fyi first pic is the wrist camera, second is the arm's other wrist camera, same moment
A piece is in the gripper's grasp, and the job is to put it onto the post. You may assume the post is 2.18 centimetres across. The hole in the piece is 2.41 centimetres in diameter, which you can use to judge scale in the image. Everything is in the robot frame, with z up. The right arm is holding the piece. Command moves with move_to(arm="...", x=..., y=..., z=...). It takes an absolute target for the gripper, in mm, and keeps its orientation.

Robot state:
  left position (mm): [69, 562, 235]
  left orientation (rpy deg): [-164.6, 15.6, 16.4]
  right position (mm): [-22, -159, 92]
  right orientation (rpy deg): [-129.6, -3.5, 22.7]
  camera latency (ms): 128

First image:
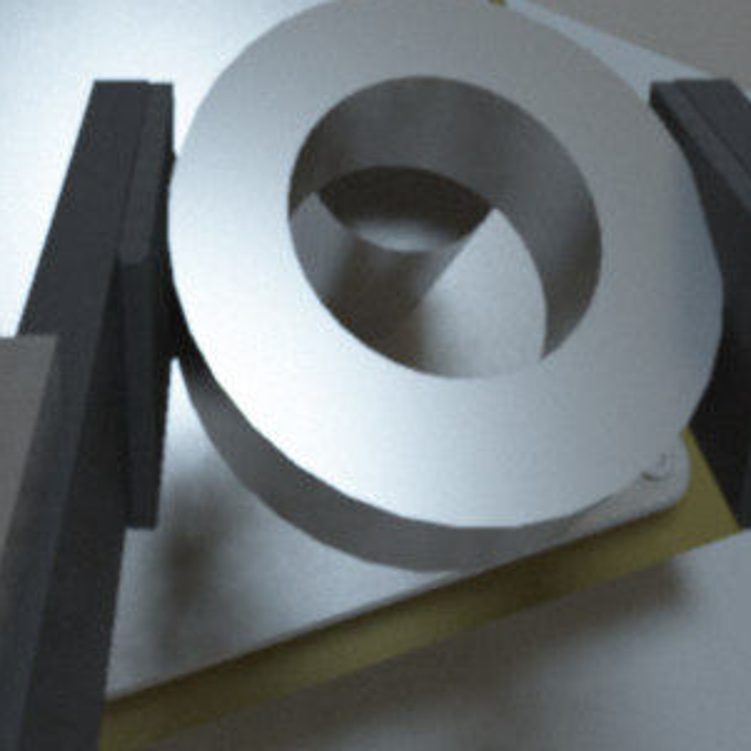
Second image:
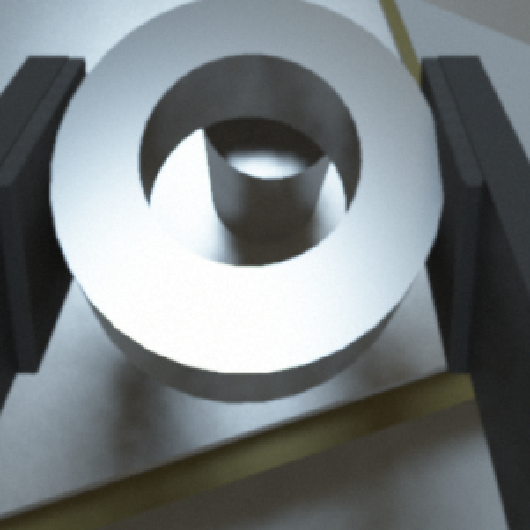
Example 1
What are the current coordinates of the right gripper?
[-22, -159, 92]

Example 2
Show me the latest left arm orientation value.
[-164.6, 15.6, 16.4]

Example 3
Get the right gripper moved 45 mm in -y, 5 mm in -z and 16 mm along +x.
move_to(arm="right", x=-6, y=-204, z=87)
